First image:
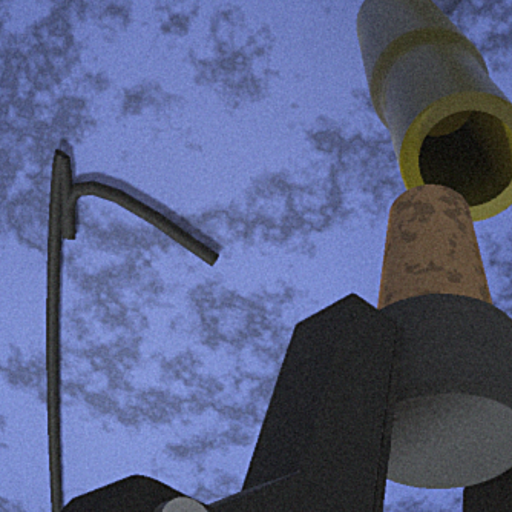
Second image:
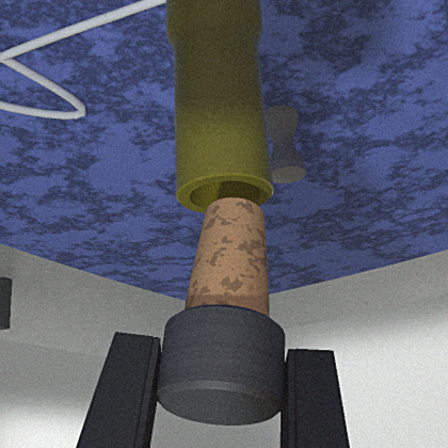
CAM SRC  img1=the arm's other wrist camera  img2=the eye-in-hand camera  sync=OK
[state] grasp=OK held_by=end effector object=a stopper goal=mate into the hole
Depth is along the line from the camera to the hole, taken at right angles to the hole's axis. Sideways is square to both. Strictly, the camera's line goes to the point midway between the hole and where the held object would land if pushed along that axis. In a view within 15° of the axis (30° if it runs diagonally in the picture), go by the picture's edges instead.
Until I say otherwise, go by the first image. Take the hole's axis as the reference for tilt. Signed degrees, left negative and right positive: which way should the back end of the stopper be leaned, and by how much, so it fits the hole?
+11°
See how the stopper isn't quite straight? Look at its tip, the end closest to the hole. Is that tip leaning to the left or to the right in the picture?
Right
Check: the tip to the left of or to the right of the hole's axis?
Left
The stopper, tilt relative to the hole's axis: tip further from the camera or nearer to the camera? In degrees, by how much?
14° nearer
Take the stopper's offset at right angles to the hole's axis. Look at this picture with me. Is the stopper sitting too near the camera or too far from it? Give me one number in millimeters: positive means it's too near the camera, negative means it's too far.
-2.6 mm
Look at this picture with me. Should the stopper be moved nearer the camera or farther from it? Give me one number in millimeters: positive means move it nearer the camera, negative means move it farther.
+2.6 mm
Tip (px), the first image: (429, 217)
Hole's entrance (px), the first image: (469, 159)
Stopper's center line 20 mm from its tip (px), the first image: (435, 315)
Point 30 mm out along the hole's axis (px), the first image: (510, 236)
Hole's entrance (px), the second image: (225, 196)
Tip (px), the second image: (234, 216)
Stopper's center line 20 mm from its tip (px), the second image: (227, 302)
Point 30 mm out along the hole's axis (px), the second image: (234, 328)
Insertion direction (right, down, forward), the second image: [-0.08, -0.88, 0.46]
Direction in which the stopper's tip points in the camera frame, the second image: [0.06, -0.72, 0.69]
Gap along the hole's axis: 8.8 mm
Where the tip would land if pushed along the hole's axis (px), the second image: (232, 177)
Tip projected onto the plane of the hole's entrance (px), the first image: (422, 196)
